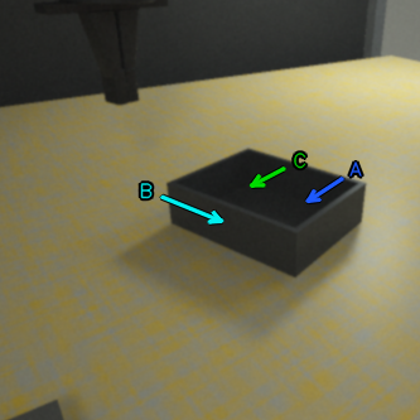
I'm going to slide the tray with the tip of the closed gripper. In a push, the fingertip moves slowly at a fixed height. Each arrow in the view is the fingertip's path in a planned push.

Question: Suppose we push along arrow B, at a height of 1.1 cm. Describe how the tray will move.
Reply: It slides, and turns counterclockwise by about 20° (seen from above).
